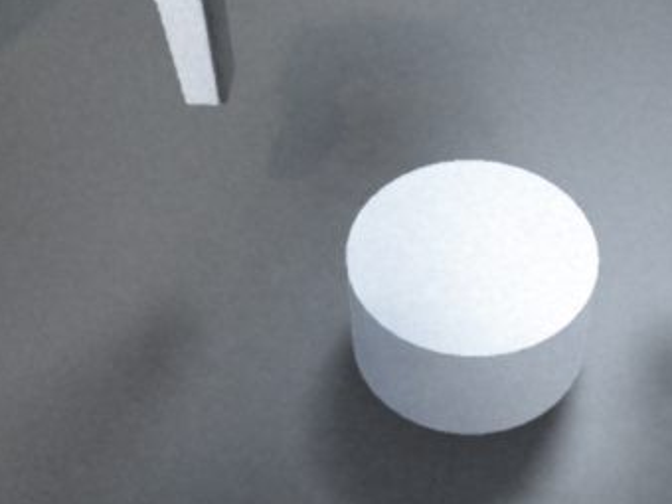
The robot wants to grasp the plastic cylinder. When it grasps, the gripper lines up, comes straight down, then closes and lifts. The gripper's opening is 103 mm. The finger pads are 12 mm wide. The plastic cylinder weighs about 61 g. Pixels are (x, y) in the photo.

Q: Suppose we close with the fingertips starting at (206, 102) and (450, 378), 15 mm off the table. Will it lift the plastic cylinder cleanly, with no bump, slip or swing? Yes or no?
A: No
